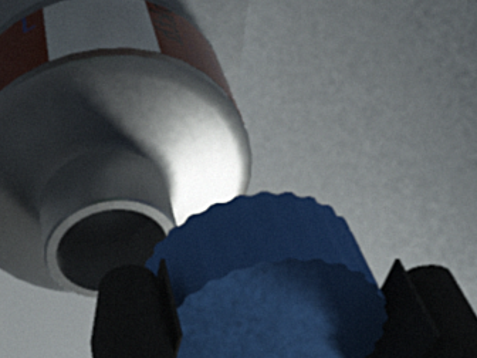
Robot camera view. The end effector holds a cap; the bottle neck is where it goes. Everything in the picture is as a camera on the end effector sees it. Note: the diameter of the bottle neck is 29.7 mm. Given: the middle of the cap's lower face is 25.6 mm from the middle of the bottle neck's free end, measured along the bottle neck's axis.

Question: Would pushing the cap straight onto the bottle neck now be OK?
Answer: No. Shift the cap 24 mm to the left and 11 mm further from the camera. Then push it straight on.
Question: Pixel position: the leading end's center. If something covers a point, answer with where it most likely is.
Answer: (246, 273)
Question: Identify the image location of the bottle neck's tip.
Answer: (111, 252)
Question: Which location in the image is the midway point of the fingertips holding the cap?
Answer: (261, 308)
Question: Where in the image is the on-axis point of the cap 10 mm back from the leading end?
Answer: (259, 313)
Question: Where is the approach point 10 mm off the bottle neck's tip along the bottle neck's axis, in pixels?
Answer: (117, 284)
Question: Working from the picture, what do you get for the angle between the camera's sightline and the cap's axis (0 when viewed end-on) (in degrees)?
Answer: 47
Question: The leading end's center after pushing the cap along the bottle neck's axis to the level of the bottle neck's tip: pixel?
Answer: (216, 185)
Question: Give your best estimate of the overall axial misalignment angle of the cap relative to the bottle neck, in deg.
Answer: 0
